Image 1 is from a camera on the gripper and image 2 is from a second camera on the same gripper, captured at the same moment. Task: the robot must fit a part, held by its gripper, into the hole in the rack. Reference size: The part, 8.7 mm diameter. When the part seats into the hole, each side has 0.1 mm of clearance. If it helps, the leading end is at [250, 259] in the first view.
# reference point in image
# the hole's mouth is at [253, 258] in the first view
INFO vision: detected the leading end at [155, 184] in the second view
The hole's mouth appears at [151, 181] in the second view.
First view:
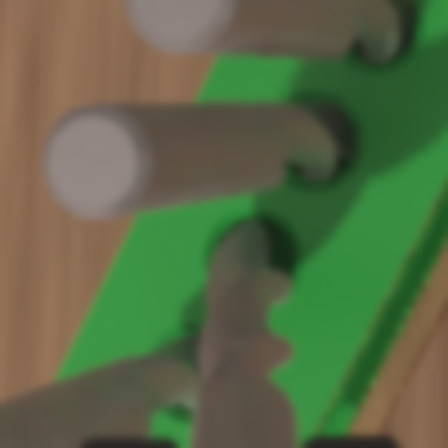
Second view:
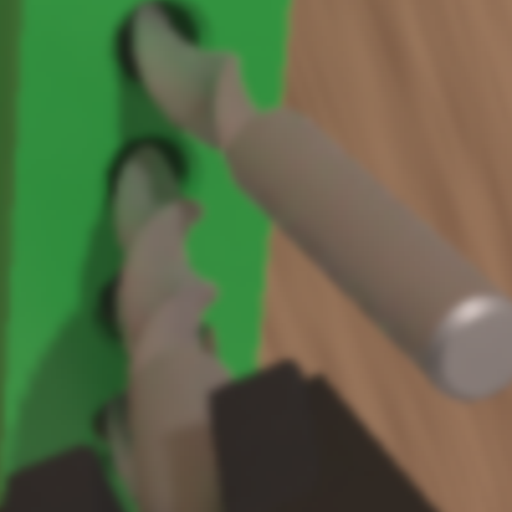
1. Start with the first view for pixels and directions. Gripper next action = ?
Tilt the part's rear end 14° toward the top of the picture and 11° further from the camera, pivoting on its leading end. Then push it straight in.
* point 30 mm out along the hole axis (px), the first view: [170, 282]
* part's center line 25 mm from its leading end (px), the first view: [247, 326]
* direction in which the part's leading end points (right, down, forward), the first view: [-0.02, -0.22, 0.97]
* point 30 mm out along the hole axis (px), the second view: [263, 302]
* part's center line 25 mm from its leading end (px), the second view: [167, 273]
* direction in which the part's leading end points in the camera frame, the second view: [-0.02, -0.39, 0.92]
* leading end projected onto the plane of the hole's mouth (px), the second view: [152, 180]
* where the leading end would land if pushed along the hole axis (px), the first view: [252, 258]
